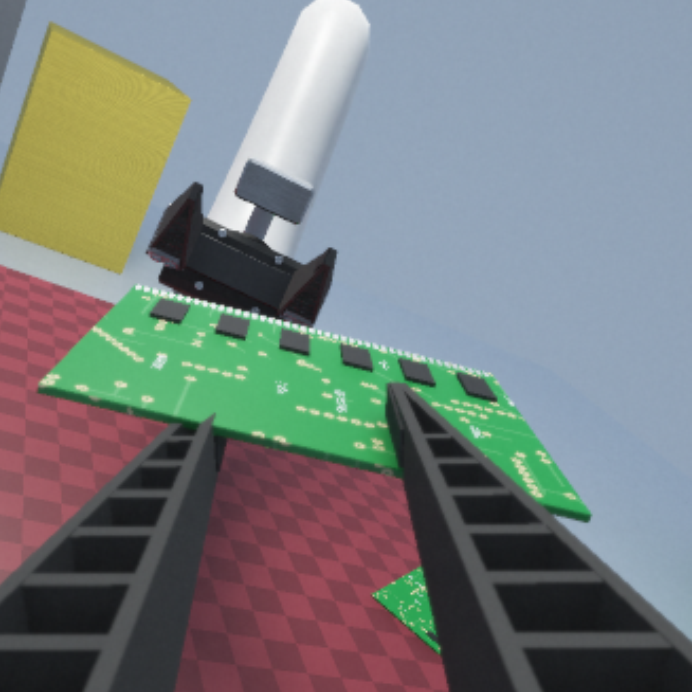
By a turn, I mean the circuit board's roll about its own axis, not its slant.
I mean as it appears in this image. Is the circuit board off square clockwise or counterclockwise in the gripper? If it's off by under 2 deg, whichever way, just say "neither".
clockwise

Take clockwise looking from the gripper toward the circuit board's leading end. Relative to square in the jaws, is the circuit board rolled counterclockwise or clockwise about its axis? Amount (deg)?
15 deg clockwise

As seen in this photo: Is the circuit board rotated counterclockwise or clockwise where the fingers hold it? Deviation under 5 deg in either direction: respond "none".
clockwise

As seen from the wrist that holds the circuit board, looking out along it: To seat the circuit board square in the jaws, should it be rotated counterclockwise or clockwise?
counterclockwise
